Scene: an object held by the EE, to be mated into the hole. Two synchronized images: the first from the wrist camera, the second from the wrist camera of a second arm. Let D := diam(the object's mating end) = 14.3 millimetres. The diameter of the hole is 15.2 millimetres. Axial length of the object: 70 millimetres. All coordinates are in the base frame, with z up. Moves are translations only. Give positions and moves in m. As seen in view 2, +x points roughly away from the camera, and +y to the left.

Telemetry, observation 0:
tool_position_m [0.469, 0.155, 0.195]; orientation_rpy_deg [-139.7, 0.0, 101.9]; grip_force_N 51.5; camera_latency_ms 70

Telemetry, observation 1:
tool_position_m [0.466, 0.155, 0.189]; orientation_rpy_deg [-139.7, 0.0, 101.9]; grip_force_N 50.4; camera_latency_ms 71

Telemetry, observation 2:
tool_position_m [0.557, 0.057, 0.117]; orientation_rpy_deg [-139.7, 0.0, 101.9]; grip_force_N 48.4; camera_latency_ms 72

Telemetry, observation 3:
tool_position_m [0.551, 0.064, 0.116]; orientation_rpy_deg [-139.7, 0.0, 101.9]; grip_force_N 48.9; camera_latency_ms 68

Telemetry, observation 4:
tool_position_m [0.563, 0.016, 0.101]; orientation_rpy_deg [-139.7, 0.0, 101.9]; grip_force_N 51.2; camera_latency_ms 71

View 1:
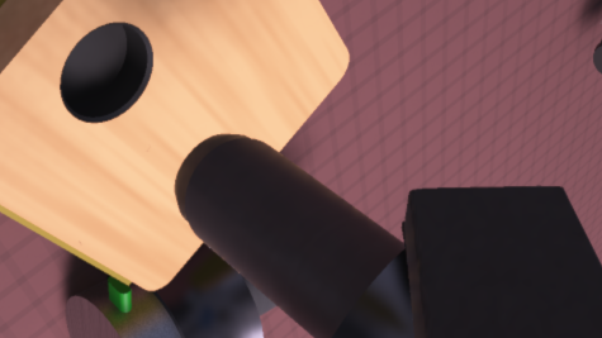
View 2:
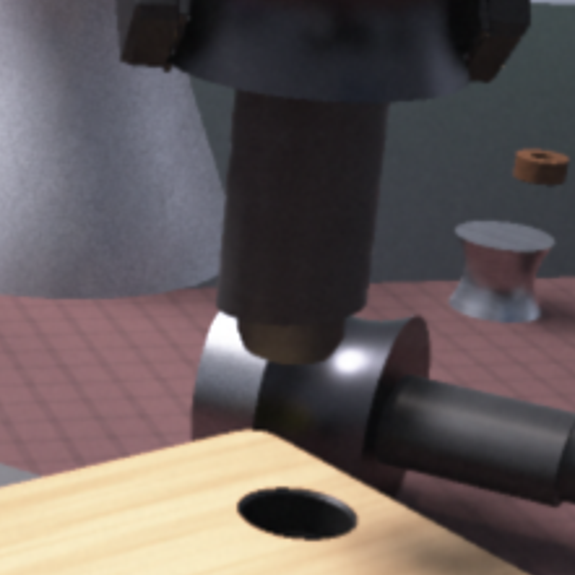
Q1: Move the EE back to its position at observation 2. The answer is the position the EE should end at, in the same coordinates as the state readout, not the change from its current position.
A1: [0.557, 0.057, 0.117]
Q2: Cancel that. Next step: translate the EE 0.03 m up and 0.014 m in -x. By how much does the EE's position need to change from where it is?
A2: [-0.014, 0.000, 0.030]
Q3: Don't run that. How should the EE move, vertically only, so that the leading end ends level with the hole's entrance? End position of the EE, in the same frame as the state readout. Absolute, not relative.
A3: [0.563, 0.016, 0.077]
